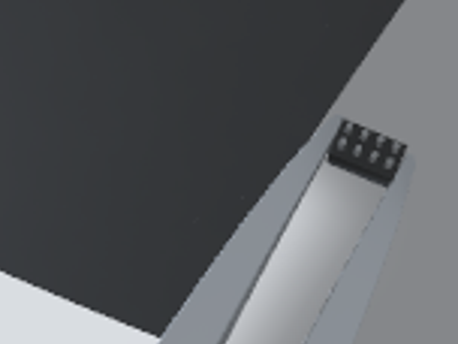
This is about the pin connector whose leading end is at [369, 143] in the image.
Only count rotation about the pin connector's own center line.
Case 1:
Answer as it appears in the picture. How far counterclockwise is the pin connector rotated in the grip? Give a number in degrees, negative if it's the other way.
7

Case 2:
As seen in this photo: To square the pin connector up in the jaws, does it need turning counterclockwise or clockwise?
Clockwise

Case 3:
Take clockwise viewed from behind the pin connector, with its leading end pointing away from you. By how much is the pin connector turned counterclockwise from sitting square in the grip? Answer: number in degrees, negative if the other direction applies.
-7
